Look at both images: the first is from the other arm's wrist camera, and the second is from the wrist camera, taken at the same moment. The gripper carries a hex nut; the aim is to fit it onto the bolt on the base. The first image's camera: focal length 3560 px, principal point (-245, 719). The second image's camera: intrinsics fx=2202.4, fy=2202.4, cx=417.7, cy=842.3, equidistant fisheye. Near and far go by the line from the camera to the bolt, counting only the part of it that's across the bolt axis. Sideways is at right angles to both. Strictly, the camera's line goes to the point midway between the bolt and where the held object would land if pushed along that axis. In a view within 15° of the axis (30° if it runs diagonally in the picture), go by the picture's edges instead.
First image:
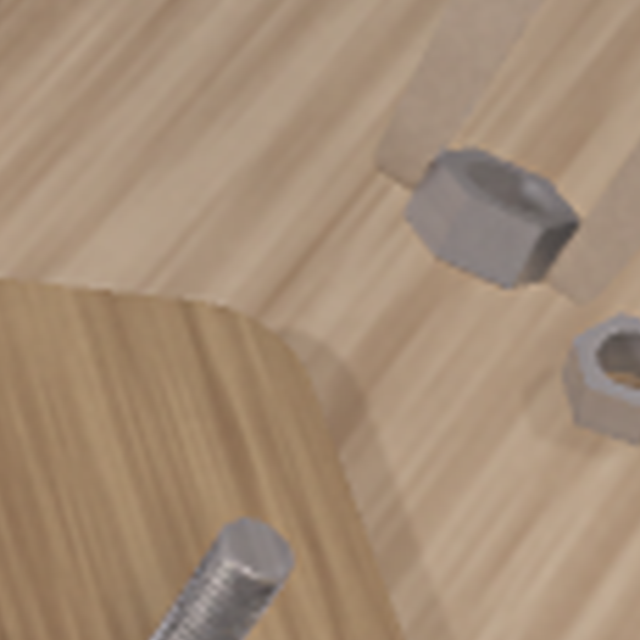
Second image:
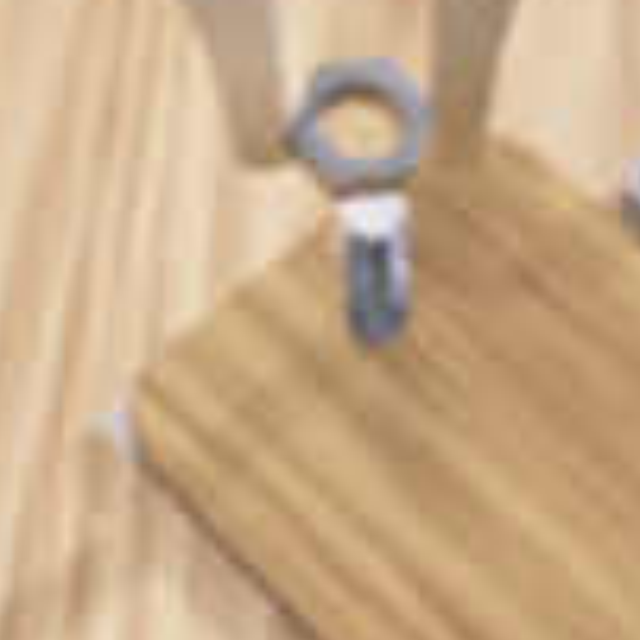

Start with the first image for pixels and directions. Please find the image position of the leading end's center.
(474, 250)
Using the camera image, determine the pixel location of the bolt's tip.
(258, 547)
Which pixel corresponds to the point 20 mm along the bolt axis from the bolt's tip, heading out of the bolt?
(384, 358)
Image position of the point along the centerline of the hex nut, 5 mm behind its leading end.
(507, 188)
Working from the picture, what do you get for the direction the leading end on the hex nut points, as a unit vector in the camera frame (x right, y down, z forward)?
[-0.34, 0.78, 0.52]
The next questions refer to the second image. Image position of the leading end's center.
(356, 142)
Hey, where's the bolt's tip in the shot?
(370, 210)
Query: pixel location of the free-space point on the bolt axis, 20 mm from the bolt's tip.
(365, 77)
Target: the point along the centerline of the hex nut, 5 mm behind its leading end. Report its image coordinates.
(361, 118)
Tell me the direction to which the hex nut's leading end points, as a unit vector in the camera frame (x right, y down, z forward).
[-0.11, 0.04, 0.99]
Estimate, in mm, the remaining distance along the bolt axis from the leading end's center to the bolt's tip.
24.5 mm
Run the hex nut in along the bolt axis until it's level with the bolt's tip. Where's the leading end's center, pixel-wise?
(363, 303)
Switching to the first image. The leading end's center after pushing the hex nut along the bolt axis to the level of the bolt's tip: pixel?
(317, 484)
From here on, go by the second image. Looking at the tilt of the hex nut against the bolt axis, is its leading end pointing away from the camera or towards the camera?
Away
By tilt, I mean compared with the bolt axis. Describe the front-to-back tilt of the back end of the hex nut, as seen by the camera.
Leaning toward the camera
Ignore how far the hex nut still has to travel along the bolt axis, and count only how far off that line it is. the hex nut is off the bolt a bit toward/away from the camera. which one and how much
toward, 9.6 mm
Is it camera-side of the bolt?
Yes.
